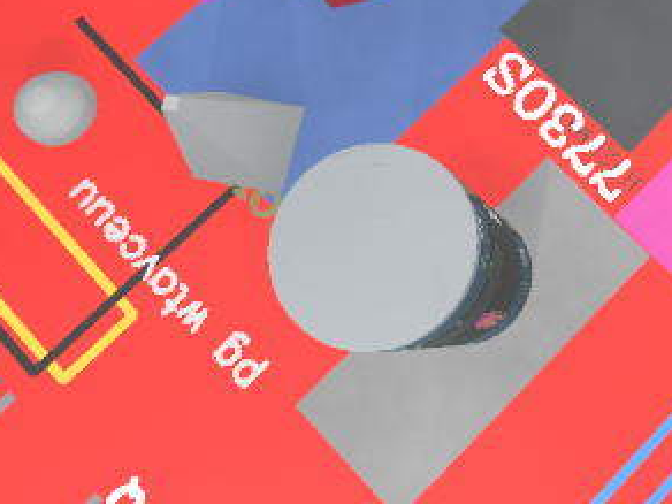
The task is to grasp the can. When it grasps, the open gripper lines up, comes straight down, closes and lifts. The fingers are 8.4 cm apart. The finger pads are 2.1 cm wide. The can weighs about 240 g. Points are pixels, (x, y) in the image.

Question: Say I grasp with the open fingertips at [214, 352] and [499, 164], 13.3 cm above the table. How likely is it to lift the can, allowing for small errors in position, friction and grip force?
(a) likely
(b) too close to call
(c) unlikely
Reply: b
